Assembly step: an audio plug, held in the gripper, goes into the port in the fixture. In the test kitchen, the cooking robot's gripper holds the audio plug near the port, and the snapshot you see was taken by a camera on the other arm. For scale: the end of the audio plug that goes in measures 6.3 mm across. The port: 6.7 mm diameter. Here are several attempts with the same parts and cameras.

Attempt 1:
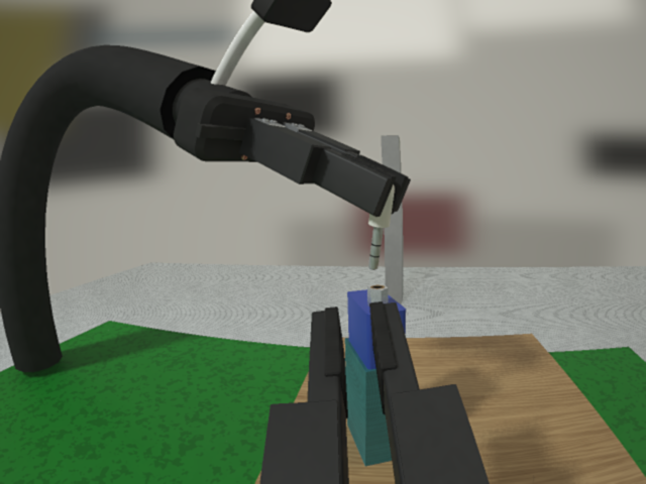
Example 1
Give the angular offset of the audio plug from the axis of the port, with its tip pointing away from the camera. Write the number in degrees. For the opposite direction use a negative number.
9
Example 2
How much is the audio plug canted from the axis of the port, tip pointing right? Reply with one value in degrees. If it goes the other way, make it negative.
-9
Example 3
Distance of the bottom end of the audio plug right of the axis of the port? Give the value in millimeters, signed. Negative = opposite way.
-2.9
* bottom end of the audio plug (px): [372, 268]
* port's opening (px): [377, 287]

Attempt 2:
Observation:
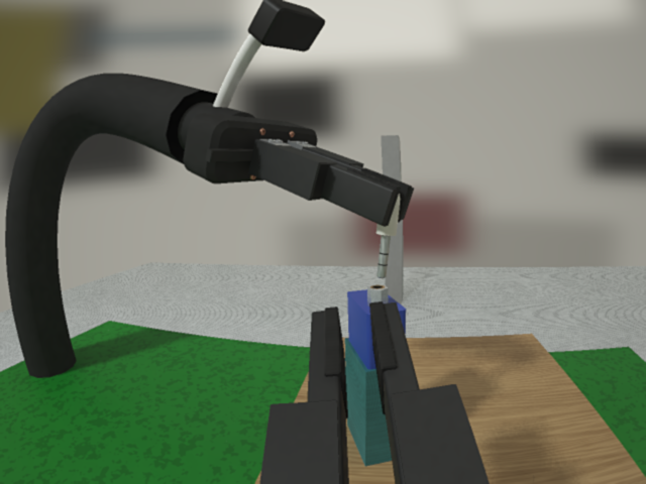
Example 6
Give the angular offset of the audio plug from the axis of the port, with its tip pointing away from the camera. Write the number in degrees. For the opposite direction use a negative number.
1
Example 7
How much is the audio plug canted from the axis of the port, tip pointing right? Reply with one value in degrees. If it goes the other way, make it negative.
-7
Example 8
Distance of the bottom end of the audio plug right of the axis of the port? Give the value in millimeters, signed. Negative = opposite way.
2.4
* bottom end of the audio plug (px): [381, 277]
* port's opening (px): [377, 287]
